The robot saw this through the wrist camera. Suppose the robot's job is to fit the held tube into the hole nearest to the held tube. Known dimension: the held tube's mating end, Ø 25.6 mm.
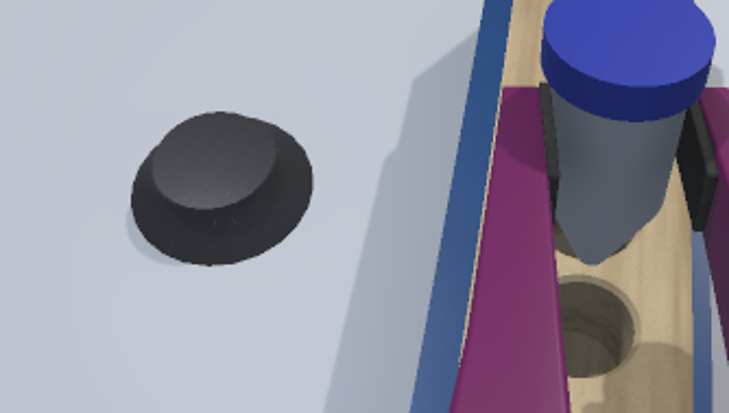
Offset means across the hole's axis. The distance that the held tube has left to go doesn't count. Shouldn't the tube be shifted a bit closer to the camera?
Yes
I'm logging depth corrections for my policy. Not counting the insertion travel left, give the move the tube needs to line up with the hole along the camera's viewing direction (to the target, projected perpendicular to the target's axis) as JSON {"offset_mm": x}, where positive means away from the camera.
{"offset_mm": -4.5}
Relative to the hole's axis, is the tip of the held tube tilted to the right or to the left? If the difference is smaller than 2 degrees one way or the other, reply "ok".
ok
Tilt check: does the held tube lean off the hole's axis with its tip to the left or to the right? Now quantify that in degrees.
Right, 1 degree
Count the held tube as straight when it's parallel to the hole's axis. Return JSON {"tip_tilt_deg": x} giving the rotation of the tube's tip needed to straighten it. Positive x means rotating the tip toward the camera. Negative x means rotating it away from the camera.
{"tip_tilt_deg": -5}
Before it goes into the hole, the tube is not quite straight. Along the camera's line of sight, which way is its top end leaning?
Away from the camera
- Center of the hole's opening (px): [580, 326]
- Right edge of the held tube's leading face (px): [605, 257]
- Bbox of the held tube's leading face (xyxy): [577, 243, 605, 265]
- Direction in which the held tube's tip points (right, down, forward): [-0.01, 0.79, 0.62]
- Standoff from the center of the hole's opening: 25.3 mm
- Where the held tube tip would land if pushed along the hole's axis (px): [578, 309]
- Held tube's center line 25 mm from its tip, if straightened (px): [606, 187]
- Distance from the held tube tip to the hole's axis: 4.7 mm
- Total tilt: 5 degrees
